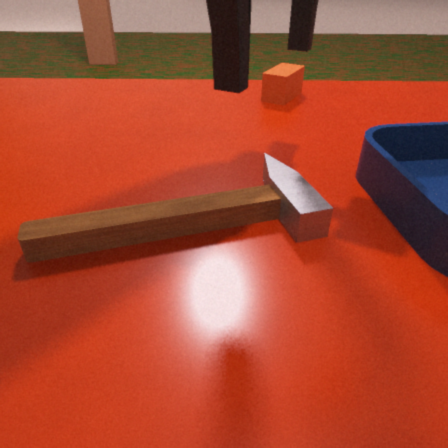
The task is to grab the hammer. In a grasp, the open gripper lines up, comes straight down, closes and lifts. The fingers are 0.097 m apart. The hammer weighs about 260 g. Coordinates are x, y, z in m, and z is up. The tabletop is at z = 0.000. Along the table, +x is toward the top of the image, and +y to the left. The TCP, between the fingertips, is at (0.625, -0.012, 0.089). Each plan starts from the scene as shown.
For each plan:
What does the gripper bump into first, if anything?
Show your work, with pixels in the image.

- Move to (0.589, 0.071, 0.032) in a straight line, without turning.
Path of the gripper's tip: (270, 65) to (133, 177)
Height above the table: 0.089 m to 0.032 m
Nothing is in the way.
Answer: Nothing

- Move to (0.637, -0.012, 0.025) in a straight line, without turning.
Path of the gripper's tip: (270, 65) to (262, 153)
Height above the table: 0.089 m to 0.025 m
Nothing is in the way.
Answer: Nothing

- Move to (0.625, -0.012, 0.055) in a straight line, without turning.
Path of the gripper's tip: (270, 65) to (266, 120)
Height above the table: 0.089 m to 0.055 m
Nothing is in the way.
Answer: Nothing
